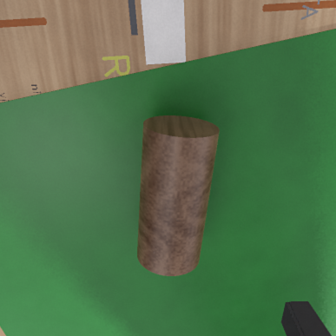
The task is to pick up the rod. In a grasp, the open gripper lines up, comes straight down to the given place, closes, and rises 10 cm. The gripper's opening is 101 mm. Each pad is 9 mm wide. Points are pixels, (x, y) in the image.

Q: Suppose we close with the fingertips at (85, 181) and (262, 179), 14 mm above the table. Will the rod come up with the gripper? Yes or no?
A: Yes
